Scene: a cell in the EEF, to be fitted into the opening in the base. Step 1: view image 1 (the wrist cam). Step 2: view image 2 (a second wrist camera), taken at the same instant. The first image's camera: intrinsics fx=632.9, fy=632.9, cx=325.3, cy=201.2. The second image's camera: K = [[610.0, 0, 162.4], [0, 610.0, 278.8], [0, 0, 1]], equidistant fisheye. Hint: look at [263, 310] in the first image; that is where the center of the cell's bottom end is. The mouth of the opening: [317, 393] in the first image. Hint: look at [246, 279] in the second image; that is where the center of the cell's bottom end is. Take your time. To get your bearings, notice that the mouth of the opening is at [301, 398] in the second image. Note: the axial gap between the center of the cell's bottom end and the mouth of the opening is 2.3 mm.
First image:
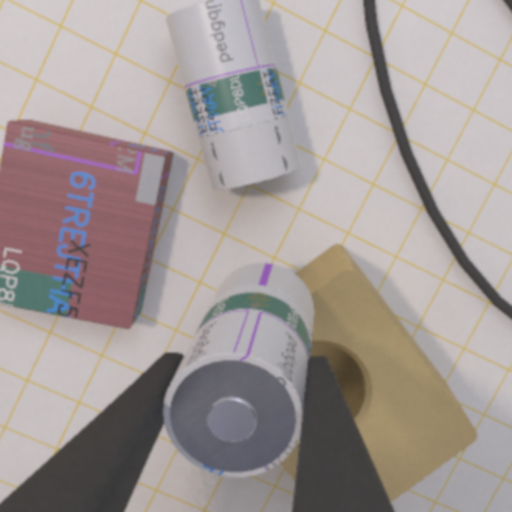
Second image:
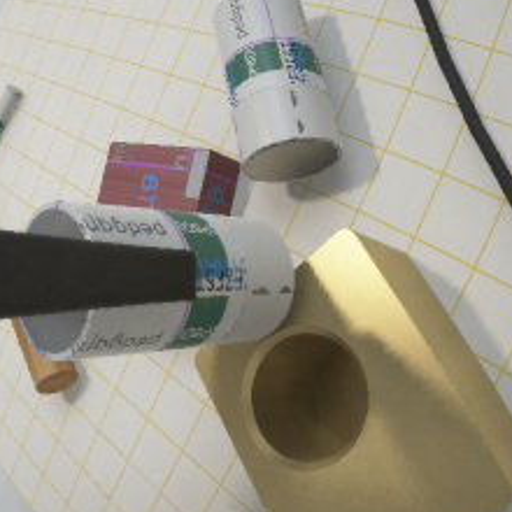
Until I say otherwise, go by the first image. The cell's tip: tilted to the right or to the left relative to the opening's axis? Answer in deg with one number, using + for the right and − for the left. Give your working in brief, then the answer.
Tip at [263, 310]
50 mm back along its center line: [240, 392]
If it were straight, that would be at [258, 371]
The difference has a component of 19.9 px to the left
At about 4.02 px/mm, that's 19.9 / 4.02 = 5.0 mm
Its tail end leans asin(5.0 / 50) = 6° that way, so its tip points to the right
Answer: 6
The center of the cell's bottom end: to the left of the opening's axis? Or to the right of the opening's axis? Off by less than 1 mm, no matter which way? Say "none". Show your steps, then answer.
Tip at [263, 310], opening at [317, 393]
Gap along the axis ≈ 2.3 mm
Pushed straight in, it lands at [263, 307]
Its miss has a component of 49.5 px to the left
Scale that way ≈ 2.99 px/mm
Offset = 49.5 / 2.99 = 16.6 mm
Answer: Left
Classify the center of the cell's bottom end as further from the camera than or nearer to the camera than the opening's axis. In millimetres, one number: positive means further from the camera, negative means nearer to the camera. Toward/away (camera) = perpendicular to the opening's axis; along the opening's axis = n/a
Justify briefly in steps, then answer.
The first image: tip at [263, 310], opening at [317, 393]
The second image: tip at [246, 279], opening at [301, 398]
Let g be the gap along the axis, d the offset away from the first image's camera, and s the offset to the right in the first image
s ≈ -16.6 mm
In the first image it looks -28.4 mm out along the axis: 0.42 g + 0.9 d + 0.08 s = -28.4
In the second image it looks -33.2 mm across the axis (down is positive): 0.99 d + 0.14 s = -33.2
Solving: g = 2.4 mm, d = -31.2 mm
Answer: -31.2
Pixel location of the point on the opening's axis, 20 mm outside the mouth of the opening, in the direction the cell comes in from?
[321, 421]
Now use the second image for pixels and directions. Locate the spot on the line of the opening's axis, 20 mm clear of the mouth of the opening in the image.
[257, 402]
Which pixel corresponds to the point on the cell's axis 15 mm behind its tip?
[207, 279]
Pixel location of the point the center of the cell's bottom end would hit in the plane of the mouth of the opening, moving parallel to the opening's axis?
[250, 280]
